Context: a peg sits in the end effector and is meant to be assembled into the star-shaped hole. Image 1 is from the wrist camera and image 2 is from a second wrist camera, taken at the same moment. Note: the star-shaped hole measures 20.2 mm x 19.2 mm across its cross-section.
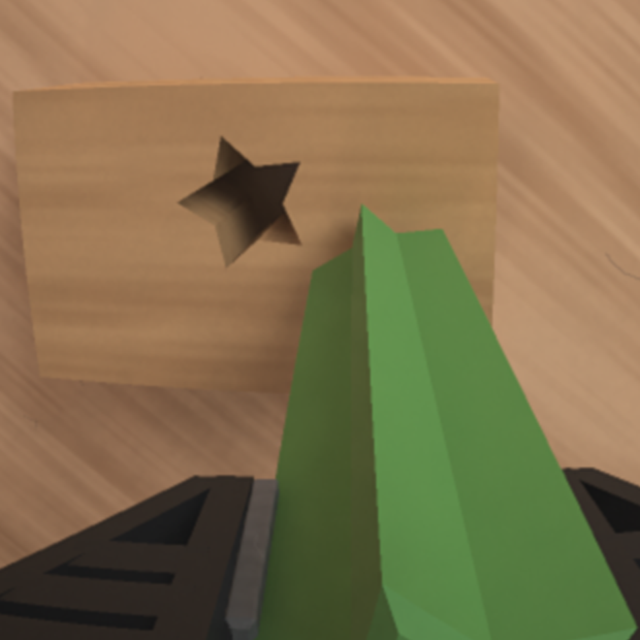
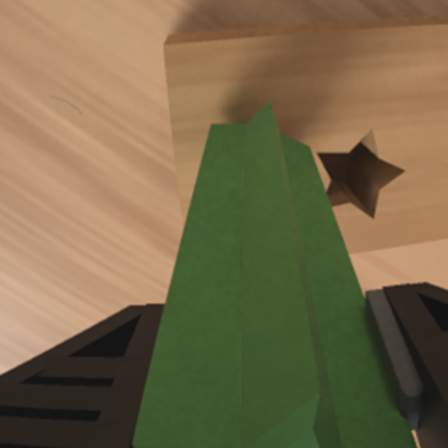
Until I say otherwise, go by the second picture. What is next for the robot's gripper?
Tilt the peg's tail end 5.7° right, pivoting on its tip. Shift the peg 21.2 mm right and 7.5 mm down in the image. Then slide it straight in.
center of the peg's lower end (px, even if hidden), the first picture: (383, 267)
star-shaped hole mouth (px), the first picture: (244, 203)
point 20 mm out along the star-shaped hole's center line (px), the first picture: (206, 234)
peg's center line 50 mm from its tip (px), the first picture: (406, 427)
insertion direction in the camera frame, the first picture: [0.05, -0.21, 0.98]
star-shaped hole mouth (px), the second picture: (358, 176)
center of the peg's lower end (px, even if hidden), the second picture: (256, 148)
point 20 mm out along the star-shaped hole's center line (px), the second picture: (389, 212)
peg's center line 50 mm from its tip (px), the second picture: (262, 271)
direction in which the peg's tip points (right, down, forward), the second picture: [-0.05, -0.21, 0.98]
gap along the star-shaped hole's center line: 2.0 mm
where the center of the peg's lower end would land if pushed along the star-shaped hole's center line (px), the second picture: (255, 146)
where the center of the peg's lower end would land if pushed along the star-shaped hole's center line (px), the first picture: (384, 264)
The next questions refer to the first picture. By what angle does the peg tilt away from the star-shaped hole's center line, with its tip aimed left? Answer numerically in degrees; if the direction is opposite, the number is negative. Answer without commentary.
5.7
